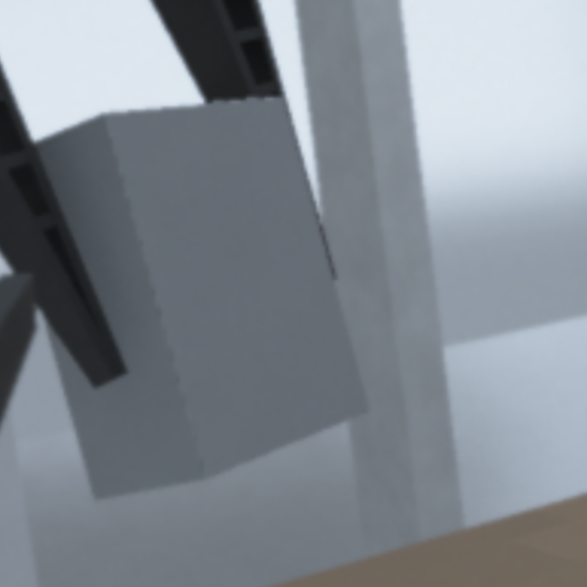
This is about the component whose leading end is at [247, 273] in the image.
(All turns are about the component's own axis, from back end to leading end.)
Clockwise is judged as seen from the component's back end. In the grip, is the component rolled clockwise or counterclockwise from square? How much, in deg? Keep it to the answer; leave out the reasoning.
counterclockwise, 6 degrees

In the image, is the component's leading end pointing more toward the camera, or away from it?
toward

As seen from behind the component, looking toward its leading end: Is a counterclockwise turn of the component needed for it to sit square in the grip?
no

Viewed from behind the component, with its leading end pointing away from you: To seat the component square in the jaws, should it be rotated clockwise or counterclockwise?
clockwise

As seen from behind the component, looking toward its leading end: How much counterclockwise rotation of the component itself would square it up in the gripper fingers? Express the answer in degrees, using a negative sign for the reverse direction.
-6
